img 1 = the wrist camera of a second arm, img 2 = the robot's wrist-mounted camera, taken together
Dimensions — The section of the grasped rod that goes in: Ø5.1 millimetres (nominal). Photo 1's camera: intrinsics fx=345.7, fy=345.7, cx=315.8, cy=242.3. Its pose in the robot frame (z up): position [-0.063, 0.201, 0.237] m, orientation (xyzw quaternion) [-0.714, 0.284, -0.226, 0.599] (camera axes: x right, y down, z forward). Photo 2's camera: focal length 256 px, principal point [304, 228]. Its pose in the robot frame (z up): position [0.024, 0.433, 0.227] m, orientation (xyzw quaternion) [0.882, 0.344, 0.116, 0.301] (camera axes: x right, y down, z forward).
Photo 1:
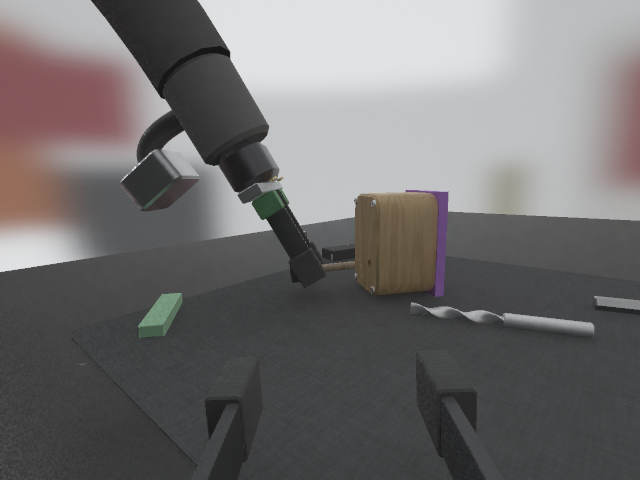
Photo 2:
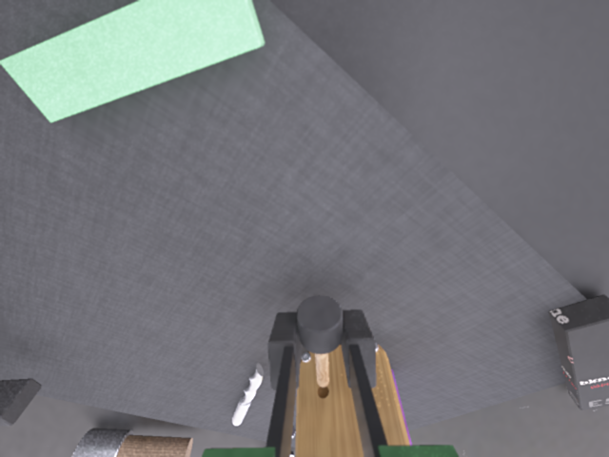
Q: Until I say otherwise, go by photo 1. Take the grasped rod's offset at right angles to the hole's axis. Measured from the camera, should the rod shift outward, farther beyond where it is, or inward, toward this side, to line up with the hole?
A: Inward

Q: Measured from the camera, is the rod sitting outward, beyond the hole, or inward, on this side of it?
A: Outward

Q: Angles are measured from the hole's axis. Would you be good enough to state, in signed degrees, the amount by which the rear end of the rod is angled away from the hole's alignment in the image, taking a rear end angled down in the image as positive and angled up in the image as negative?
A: +2°

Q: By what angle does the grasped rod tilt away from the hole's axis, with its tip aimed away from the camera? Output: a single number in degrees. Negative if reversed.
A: -15
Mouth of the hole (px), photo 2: [323, 391]
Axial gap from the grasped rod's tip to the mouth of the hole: 9.5 mm
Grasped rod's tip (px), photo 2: [323, 380]
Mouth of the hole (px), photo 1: [369, 263]
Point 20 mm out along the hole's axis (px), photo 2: [310, 372]
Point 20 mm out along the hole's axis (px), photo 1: [341, 265]
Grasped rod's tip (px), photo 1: [354, 264]
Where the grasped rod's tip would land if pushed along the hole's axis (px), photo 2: [328, 389]
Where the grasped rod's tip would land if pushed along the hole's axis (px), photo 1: [368, 263]
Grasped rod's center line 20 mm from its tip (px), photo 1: [325, 267]
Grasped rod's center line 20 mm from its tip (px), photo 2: [321, 353]

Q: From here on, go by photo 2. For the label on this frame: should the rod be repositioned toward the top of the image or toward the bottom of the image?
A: Bottom

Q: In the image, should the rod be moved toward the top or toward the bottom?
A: Bottom
